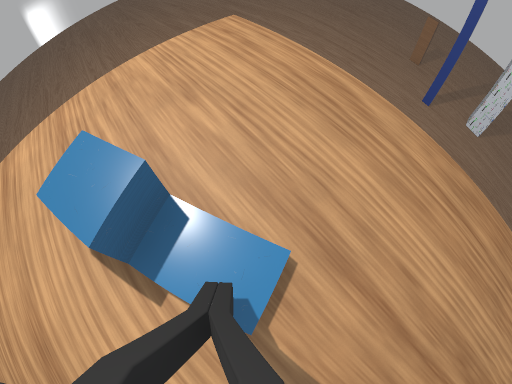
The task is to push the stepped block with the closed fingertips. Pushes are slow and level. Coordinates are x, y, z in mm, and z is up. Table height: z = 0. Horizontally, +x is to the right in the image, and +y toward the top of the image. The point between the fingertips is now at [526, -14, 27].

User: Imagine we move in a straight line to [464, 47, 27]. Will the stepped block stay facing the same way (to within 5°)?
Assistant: No.

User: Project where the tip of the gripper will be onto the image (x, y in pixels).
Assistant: [132, 188]

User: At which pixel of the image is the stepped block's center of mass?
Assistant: [126, 213]

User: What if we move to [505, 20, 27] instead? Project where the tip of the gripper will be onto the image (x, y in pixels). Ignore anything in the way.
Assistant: [185, 231]

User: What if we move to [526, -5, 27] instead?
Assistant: [219, 276]
